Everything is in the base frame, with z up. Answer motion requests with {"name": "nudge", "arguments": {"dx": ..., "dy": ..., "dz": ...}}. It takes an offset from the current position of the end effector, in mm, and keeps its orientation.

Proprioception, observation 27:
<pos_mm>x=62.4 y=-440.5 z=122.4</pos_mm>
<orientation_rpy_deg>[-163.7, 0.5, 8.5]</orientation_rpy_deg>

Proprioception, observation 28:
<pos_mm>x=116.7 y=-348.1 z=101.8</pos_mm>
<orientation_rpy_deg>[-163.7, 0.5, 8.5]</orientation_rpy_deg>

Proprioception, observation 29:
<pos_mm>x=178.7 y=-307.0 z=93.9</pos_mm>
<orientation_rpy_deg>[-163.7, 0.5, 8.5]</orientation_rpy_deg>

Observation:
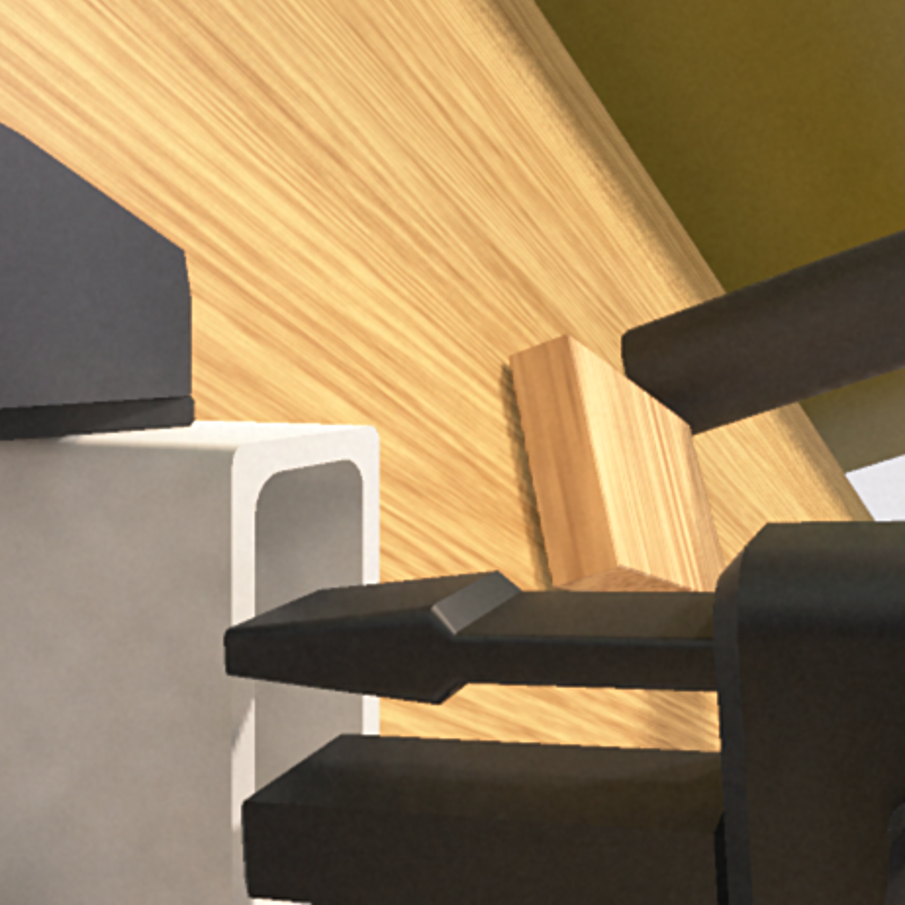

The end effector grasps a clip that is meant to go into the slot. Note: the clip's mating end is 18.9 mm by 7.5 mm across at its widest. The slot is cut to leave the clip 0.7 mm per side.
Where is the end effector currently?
x=178.7 y=-307.0 z=93.9
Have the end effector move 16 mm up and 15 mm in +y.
{"name": "nudge", "arguments": {"dx": 0.0, "dy": 15.0, "dz": 16.0}}
